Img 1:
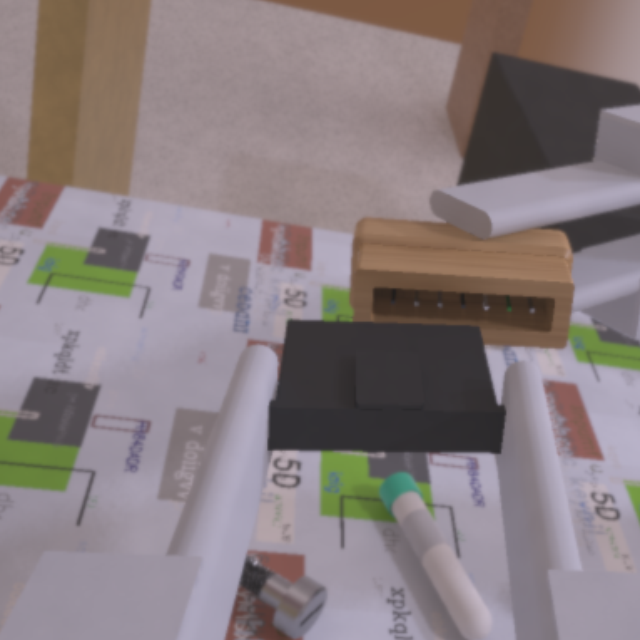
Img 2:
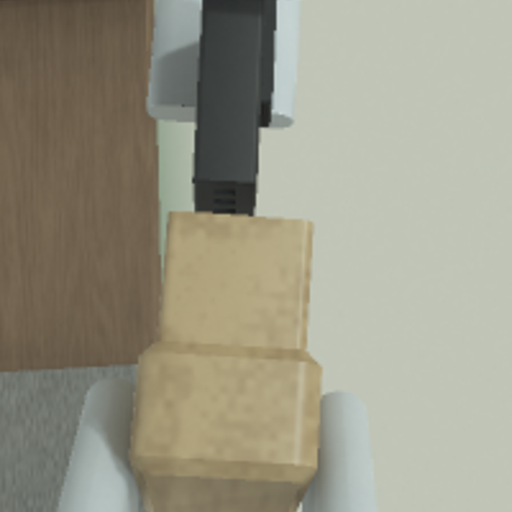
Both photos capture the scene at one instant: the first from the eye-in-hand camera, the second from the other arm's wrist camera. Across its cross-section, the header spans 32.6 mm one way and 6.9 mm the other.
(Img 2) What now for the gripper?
Swing the held connector's tail end 4° away from the viewer, pivoting on its leading end. Move the held connector 1.8 mm to the right and 13.7 mm toward the viewer. Then push it straight in.
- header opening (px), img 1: [463, 310]
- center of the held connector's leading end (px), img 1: [383, 339]
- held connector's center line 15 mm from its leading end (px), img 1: [386, 384]
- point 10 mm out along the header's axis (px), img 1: [465, 335]
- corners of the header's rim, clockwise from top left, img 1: [372, 286], [555, 298], [551, 332], [370, 322]
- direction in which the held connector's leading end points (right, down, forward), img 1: [-0.14, -0.40, 0.91]
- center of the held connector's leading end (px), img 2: [224, 220]
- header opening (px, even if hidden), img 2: [237, 271]
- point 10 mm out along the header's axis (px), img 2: [243, 180]
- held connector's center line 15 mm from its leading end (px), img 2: [230, 94]
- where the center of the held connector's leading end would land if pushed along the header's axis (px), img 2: [218, 302]
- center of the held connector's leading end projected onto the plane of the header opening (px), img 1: [386, 314]
